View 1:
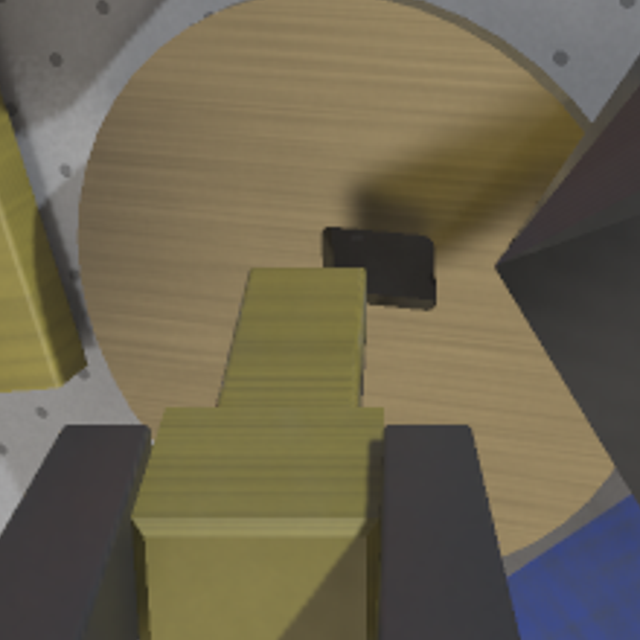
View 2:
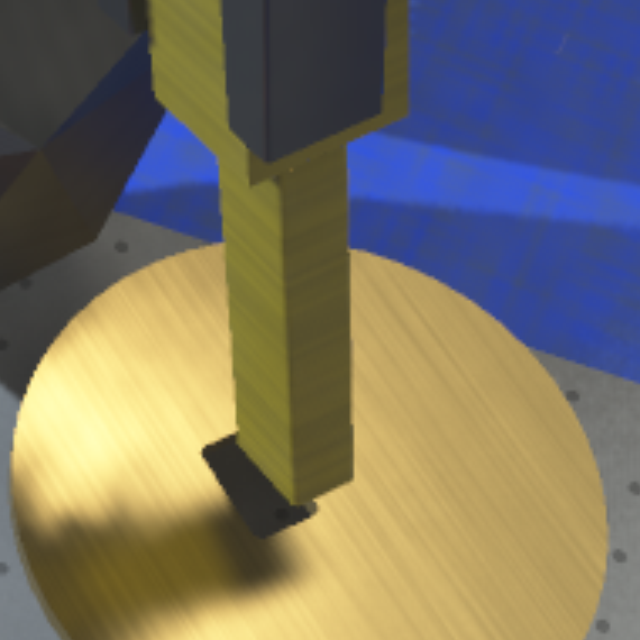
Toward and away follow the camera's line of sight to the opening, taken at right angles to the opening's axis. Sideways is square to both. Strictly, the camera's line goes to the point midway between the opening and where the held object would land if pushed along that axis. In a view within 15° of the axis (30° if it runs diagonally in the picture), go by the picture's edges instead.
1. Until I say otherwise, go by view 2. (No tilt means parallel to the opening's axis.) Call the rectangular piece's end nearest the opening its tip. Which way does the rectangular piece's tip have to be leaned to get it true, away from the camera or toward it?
Away
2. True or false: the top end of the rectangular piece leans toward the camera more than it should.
False
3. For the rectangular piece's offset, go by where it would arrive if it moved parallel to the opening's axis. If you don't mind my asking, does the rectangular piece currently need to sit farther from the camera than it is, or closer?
farther
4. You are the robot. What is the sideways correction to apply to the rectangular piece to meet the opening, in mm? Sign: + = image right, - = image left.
-2.5 mm
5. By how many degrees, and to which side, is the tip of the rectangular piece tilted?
19° to the right
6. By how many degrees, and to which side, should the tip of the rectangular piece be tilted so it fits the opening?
19° to the left
